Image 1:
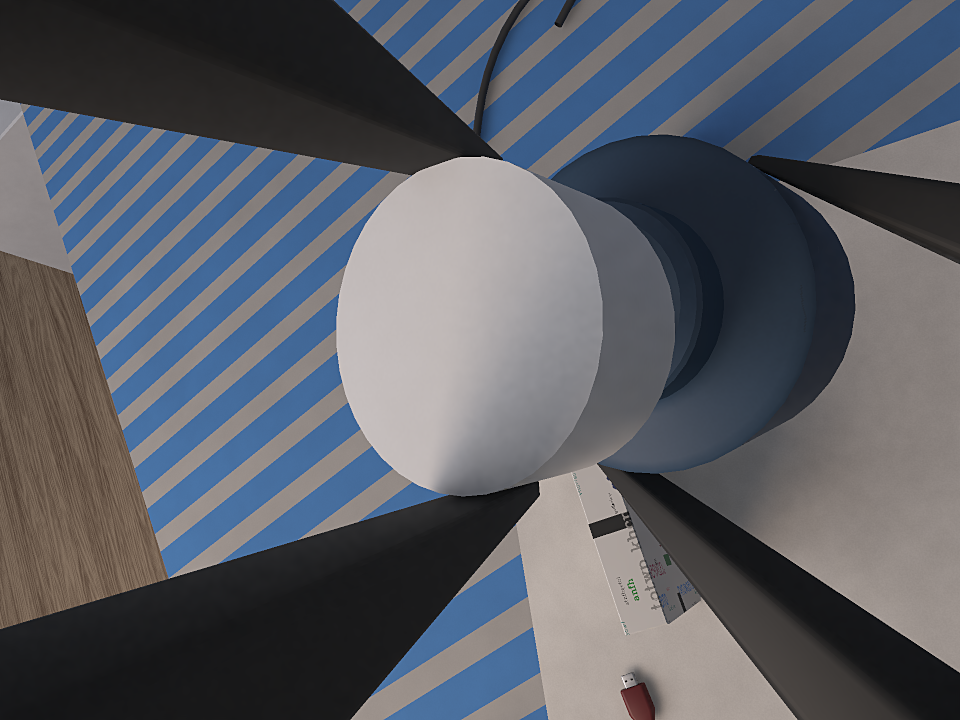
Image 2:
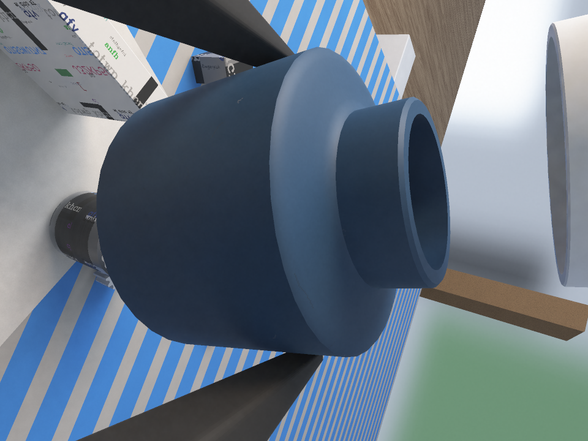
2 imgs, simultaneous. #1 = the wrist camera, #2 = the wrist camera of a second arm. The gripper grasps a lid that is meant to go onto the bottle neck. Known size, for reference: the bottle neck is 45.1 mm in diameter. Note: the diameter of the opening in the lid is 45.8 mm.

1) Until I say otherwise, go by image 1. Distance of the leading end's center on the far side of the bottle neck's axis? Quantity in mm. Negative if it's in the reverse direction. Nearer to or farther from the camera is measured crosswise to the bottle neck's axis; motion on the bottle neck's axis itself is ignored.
-2
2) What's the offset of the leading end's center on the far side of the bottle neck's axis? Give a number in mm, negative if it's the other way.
-2
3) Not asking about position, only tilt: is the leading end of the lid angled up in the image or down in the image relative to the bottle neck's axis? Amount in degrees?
3° down
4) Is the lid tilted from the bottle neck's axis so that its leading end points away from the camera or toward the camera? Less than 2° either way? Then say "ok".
ok
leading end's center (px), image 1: (539, 332)
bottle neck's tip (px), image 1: (593, 306)
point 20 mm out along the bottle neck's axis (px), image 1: (545, 305)
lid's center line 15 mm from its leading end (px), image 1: (490, 329)
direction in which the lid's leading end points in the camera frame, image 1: [0.60, 0.00, 0.80]
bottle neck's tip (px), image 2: (430, 192)
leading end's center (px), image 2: (554, 158)
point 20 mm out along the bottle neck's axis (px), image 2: (526, 180)
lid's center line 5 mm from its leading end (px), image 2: (584, 155)
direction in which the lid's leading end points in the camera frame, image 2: [-0.88, 0.05, 0.48]
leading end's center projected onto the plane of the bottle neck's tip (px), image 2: (425, 176)
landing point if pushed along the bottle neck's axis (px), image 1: (601, 330)
